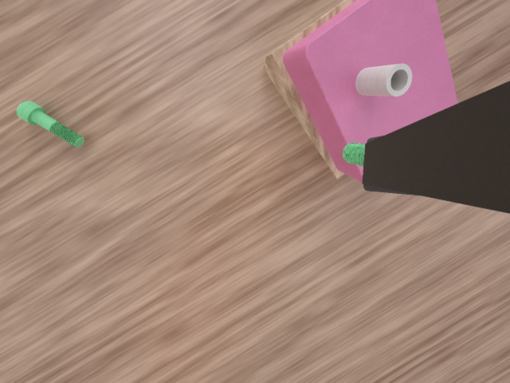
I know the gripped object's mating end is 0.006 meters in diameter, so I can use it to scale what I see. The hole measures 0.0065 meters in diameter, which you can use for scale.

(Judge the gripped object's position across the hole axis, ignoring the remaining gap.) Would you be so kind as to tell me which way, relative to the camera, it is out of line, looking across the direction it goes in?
Toward the camera
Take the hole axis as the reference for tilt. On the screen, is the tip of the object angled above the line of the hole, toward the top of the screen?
No
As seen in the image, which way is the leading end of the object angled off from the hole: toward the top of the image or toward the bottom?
bottom
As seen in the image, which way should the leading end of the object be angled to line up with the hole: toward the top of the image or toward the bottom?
top
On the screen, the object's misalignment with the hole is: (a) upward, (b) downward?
(b) downward
